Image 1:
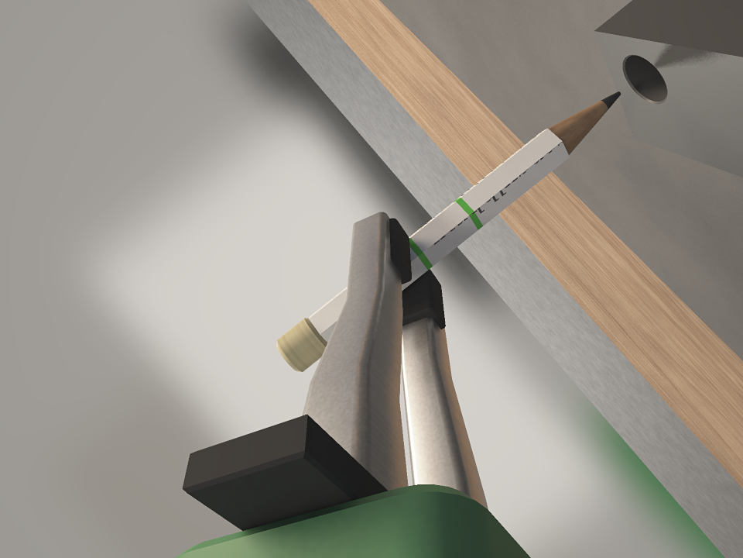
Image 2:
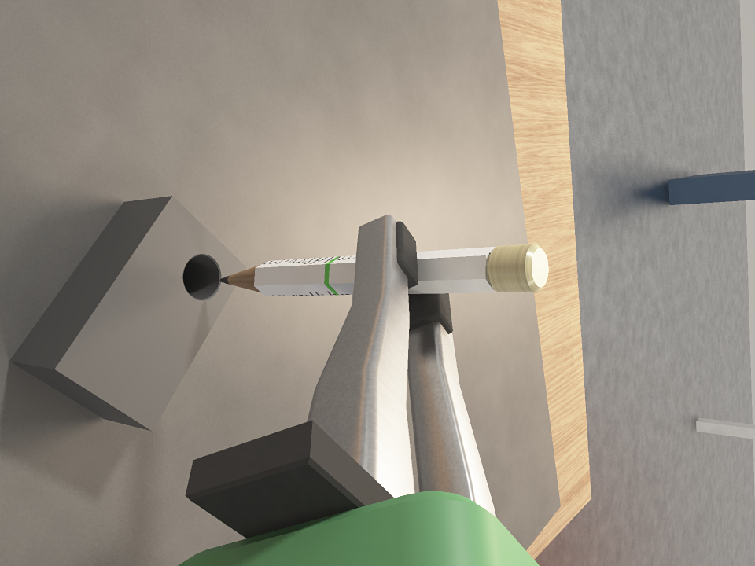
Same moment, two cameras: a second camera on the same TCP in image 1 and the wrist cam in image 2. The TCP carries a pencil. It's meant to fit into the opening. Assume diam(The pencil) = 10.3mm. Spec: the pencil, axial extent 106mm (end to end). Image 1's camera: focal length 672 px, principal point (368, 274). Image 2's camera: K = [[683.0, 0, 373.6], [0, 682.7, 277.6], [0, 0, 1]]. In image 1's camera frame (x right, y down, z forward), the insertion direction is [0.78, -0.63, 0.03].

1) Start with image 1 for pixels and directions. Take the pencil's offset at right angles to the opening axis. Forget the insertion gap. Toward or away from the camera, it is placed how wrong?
Too much toward the camera
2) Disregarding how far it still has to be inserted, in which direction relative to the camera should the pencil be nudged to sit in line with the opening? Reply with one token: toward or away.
away
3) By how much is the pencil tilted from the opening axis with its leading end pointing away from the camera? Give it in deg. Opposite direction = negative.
-2
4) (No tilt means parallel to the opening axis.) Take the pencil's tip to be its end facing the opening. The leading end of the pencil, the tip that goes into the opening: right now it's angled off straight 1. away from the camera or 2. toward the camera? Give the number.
2
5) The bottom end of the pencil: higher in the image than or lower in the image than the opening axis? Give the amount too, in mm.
higher, 1.4 mm
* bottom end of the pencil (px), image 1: (619, 93)
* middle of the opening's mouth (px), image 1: (644, 79)
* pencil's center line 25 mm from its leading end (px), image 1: (541, 155)
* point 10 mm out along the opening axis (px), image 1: (614, 104)
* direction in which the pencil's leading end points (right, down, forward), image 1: [0.78, -0.62, 0.00]
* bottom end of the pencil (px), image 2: (221, 280)
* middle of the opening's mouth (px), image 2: (202, 277)
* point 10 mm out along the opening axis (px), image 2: (222, 277)
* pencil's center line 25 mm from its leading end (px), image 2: (276, 278)
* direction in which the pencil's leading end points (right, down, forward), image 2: [-0.78, 0.03, 0.62]
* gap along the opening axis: 7.5 mm
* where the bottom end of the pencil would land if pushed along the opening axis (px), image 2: (206, 280)
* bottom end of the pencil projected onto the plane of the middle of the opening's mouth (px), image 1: (642, 74)
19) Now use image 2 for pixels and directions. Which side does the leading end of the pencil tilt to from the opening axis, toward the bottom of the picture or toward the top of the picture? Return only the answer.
down
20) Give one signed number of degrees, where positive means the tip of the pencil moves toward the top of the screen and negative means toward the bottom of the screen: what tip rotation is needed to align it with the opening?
2
